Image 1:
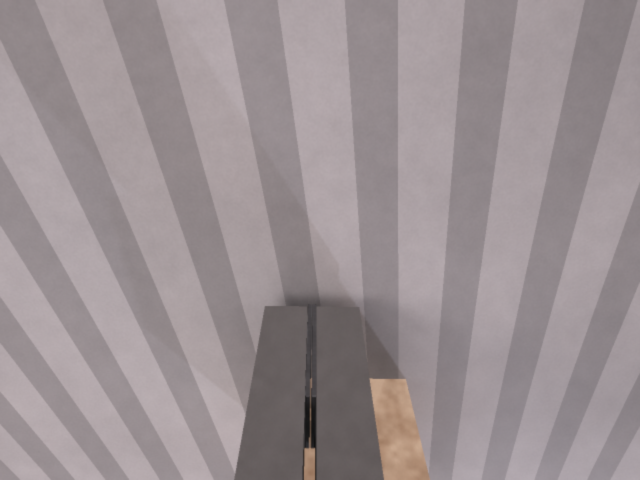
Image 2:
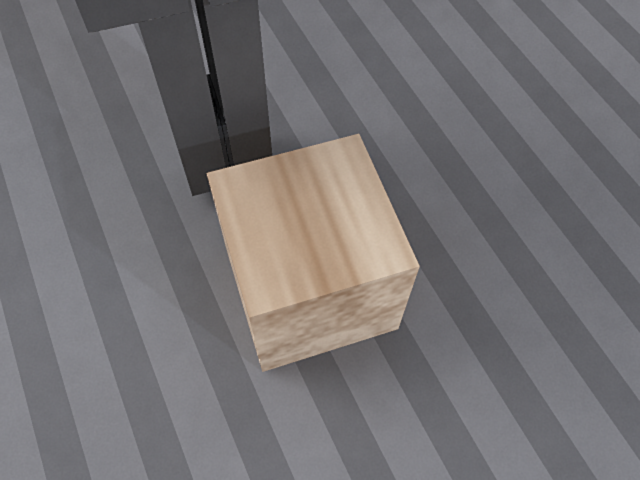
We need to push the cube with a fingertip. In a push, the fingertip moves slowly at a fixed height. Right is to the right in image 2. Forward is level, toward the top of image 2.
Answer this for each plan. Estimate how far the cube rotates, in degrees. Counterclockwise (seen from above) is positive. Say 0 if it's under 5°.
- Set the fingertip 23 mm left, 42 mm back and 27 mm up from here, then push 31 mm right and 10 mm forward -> -19
